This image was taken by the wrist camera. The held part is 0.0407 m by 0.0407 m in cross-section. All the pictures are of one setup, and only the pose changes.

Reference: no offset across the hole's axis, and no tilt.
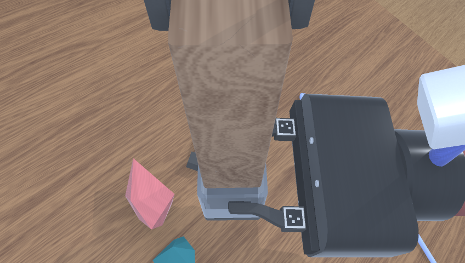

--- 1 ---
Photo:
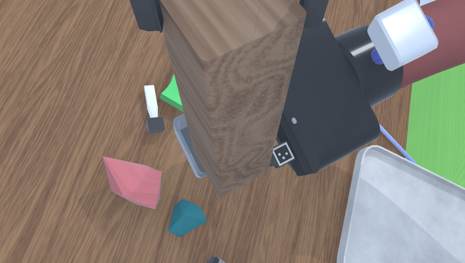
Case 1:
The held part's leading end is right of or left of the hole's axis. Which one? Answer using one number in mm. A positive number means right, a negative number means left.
10

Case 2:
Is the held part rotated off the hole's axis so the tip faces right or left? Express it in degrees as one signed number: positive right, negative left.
8

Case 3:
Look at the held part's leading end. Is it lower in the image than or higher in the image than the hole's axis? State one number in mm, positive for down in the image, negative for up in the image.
21

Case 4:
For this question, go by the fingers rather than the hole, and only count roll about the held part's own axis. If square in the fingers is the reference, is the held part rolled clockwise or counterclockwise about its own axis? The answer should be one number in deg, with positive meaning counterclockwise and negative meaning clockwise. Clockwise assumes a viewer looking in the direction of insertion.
30

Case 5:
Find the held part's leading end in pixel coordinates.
(230, 160)

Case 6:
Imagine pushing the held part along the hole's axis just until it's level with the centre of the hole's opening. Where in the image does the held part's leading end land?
(228, 161)

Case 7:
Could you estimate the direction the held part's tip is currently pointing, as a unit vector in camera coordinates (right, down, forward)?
[0.00, 0.45, 0.89]

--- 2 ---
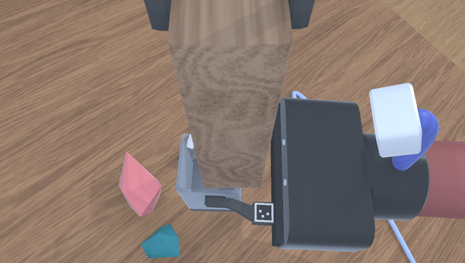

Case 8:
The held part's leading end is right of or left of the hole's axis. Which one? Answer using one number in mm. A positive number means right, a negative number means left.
17

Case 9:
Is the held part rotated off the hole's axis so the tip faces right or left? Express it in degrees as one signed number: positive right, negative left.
-2

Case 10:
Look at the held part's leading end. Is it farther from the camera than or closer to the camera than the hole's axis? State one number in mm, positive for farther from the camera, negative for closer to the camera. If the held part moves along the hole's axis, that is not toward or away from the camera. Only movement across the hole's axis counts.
-13

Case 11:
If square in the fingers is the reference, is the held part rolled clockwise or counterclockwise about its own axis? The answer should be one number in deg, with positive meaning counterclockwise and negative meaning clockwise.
0

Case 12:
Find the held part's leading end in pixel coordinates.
(232, 160)

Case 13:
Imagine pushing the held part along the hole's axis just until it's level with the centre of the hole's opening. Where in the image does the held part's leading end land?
(233, 173)

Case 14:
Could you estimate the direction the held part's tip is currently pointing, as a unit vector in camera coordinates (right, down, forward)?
[0.00, 0.45, 0.89]

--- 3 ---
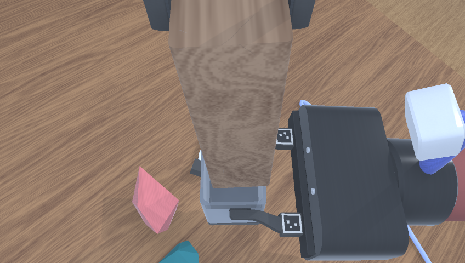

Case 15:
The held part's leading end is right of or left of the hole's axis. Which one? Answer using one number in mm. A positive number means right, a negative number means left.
5

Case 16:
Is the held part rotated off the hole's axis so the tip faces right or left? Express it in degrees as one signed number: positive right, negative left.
1

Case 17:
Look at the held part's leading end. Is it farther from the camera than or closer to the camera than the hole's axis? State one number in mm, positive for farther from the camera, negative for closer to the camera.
1

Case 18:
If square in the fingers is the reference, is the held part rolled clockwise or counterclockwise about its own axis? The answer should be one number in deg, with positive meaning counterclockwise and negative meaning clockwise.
1

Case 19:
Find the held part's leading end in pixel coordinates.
(239, 160)

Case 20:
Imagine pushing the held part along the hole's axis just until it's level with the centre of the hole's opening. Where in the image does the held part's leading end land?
(239, 172)

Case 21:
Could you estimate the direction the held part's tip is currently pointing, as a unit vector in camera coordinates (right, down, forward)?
[0.04, 0.45, 0.89]
